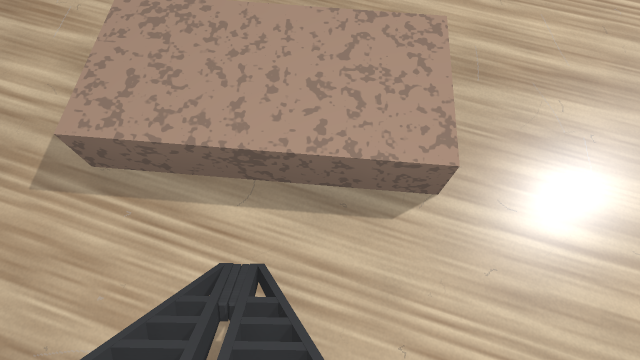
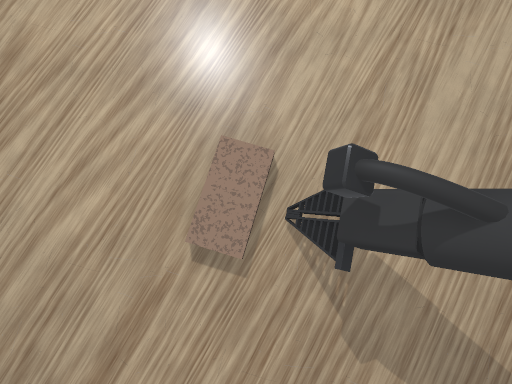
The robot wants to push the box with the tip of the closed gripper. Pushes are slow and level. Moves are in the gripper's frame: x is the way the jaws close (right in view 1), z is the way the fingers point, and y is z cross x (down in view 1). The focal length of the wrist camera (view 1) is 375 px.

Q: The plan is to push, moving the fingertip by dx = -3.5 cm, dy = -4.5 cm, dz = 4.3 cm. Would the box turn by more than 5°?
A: Yes.

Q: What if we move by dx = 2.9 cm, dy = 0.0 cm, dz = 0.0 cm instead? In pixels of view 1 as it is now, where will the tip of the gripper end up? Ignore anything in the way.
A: [345, 273]
